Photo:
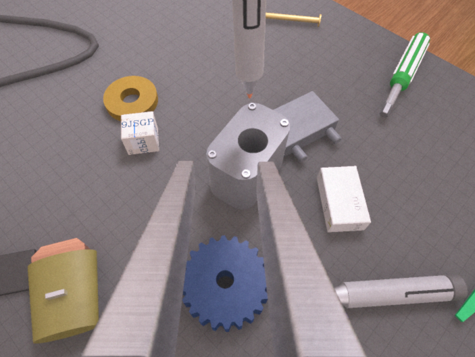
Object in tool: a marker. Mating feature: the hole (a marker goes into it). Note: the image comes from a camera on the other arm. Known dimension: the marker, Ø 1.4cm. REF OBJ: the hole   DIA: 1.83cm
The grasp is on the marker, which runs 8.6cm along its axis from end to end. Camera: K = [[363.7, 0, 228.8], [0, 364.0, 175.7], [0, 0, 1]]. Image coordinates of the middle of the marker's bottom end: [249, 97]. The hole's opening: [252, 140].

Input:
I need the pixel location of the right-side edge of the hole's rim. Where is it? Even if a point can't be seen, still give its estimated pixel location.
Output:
[268, 141]
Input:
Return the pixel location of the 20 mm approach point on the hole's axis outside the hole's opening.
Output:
[254, 119]
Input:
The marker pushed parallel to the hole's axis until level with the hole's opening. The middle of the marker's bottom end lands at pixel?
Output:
[247, 126]
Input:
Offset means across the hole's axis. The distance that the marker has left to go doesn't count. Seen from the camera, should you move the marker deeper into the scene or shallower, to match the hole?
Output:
Shallower
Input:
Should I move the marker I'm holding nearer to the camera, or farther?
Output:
I should move it nearer.
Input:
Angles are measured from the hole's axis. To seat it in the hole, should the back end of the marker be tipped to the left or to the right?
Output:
right
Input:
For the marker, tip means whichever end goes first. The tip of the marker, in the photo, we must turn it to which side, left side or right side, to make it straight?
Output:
left
